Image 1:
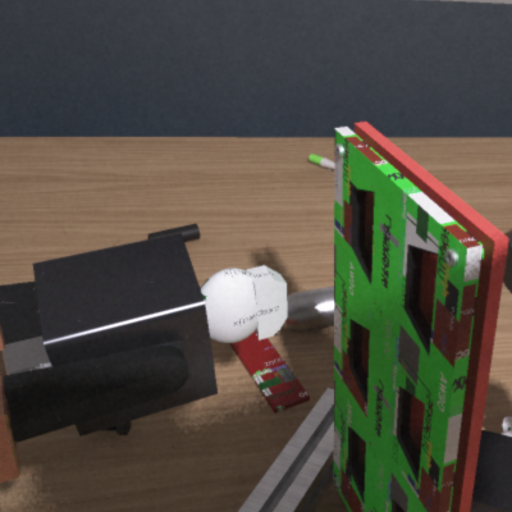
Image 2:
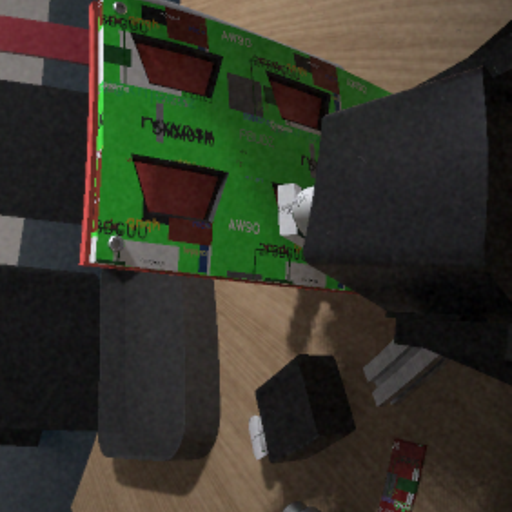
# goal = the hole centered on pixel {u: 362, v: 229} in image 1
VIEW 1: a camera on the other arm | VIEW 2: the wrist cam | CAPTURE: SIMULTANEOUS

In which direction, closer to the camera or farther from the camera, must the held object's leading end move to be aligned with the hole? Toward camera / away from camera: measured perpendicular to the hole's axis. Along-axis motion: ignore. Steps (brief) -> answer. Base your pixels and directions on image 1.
Image 1: tip at x=283, y=293, hole at x=362, y=229
Image 2: tip at x=295, y=227, hole at x=182, y=190
Let g be the gap along the axis, d the offset away from image 1's camera, and s the offset downward in image 1
s ≈ 14.8 mm
In image 1 it looks 28.8 mm out along the axis: 0.93 g + 0.37 d - 0.01 s = 28.8
In image 2 it looks 17.9 mm across the axis (down is positive): 0.98 d - 0.19 s = 17.9
Solving: g = 22.7 mm, d = 21.1 mm
Answer: Closer
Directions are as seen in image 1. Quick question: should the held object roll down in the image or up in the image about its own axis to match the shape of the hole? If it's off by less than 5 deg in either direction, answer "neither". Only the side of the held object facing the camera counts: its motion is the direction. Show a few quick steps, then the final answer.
Across its tip, its midline runs from x=280, y=285 to x=287, y=300
Matched to the hole, that would run from x=280, y=287 to x=286, y=298
So it's rolled about 13° down in the image
Answer: Up
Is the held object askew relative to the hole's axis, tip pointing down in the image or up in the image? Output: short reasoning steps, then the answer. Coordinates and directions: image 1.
Tip at x=283, y=293
50 mm back along its center line: x=115, y=336
If it were straight, that would be at x=114, y=332
The difference has a component of 5.0 px down in the image
At about 3.43 px/mm, that's 5.0 / 3.43 = 1.5 mm
Its back end leans asin(1.5 / 50) = 2° that way, so its tip points up in the image
Answer: Up
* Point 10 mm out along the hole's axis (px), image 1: x=332, y=234
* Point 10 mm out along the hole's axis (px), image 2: x=199, y=184
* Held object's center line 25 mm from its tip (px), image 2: x=368, y=223
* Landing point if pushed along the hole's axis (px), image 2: x=246, y=233
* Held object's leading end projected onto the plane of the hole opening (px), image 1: x=349, y=277
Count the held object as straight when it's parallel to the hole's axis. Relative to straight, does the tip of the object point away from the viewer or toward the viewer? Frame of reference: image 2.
toward
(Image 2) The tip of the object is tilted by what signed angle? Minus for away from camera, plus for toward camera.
+3°
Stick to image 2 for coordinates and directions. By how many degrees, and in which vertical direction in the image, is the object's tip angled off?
3° up
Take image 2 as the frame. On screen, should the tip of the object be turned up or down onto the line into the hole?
down
